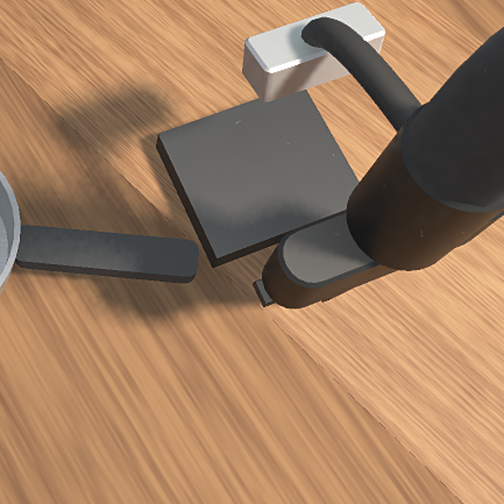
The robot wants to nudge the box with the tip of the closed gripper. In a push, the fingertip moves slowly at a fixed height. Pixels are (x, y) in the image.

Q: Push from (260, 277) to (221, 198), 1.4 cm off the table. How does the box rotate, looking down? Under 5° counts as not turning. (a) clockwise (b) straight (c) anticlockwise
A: a

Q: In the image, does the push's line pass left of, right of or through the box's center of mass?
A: Left of it

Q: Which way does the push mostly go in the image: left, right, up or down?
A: up
